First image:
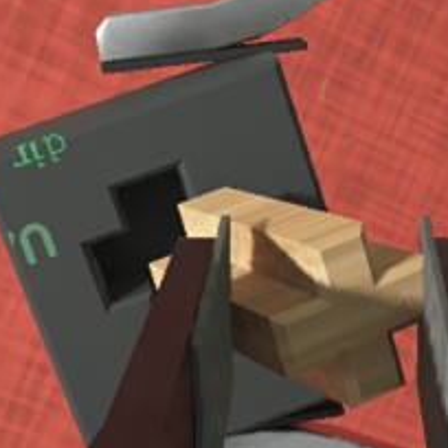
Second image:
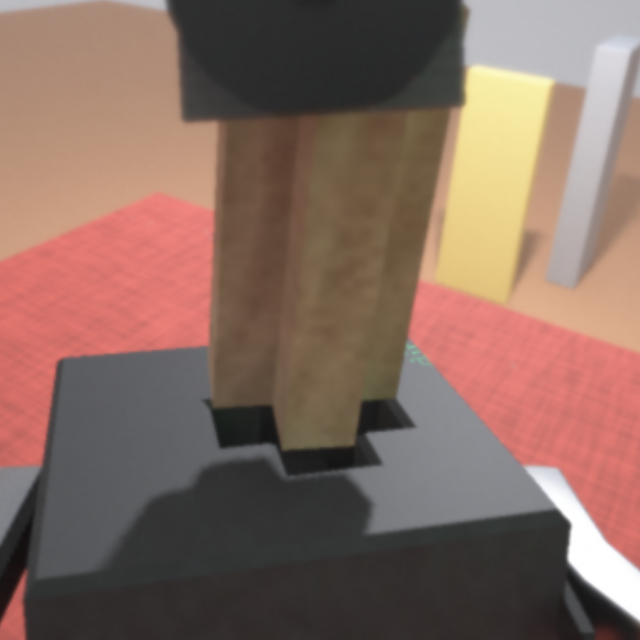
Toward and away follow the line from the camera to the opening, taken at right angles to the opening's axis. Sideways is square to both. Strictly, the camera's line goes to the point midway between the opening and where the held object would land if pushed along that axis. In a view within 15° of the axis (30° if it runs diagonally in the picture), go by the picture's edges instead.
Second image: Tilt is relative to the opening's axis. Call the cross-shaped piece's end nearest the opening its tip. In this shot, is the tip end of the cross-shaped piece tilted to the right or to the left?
It's tilted to the left.
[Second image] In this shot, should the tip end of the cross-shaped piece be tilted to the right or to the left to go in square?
It should be tilted to the right.
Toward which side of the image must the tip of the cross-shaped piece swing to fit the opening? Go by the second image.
Right
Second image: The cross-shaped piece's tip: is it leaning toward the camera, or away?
away
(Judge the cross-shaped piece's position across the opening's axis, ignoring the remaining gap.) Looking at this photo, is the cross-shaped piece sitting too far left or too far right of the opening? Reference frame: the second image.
It's sitting too far left.
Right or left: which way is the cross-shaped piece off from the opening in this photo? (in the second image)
It's off to the left.
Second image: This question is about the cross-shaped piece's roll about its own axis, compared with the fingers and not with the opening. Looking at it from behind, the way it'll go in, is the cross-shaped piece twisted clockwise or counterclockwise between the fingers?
counterclockwise
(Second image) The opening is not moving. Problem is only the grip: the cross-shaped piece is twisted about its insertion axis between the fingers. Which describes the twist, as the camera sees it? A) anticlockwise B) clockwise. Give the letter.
A
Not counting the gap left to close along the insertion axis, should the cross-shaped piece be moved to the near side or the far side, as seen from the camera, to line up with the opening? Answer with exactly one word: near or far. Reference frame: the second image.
far
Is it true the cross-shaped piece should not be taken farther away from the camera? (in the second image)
No
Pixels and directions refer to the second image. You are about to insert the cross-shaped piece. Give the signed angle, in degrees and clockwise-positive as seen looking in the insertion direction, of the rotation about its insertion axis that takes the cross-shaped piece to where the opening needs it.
-3°
